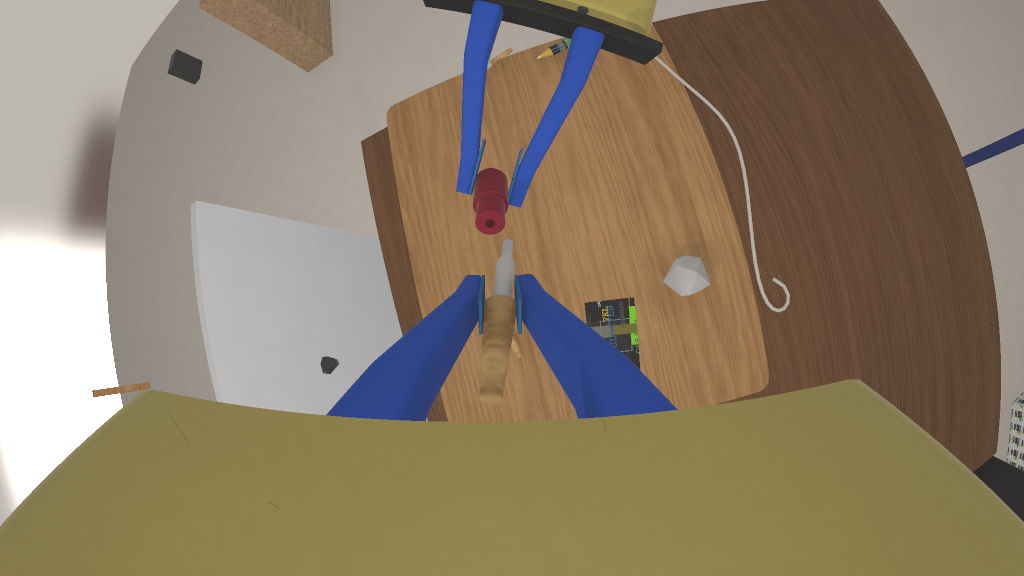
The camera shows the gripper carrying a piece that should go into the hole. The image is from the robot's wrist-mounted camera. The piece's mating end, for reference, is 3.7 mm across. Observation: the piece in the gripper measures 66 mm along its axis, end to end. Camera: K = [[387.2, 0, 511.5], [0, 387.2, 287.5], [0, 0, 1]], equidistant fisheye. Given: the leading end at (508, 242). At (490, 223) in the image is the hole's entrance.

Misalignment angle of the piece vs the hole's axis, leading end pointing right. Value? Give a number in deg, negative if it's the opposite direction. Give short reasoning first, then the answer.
Leading end at (508, 242)
50 mm back along its center line: (495, 350)
If it were straight, that would be at (512, 356)
The difference has a component of 16.4 px left
At about 3.5 px/mm, that's 16.4 / 3.5 = 4.7 mm
Its tail end leans asin(4.7 / 50) = 5° that way, so its leading end points right
Answer: 5
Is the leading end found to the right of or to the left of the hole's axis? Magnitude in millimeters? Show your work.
Leading end at (508, 242), hole at (490, 223)
Gap along the axis ≈ 11.8 mm
Pushed straight in, it lands at (507, 223)
Its miss has a component of 17.3 px right
Scale that way ≈ 2.52 px/mm
Offset = 17.3 / 2.52 = 6.9 mm
Answer: Right, 6.9 mm
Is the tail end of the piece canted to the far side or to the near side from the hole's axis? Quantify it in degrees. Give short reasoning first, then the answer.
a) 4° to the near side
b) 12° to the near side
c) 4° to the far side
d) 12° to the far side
If it were straight, the piece would be seen about 41° from end-on
It's seen about 37° from end-on
Its tail end leans 41 - 37 = 4° to the near side, so its leading end points to the far side
Answer: a
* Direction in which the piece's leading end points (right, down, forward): [0.06, -0.69, 0.72]
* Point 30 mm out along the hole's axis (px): (489, 277)
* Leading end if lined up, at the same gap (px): (489, 243)
